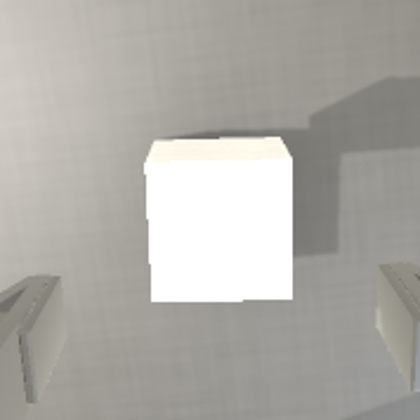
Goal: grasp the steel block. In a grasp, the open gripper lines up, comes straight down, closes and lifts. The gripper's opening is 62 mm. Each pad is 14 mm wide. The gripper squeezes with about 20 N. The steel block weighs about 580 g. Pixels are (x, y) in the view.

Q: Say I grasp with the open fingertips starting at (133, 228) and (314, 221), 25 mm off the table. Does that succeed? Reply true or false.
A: true
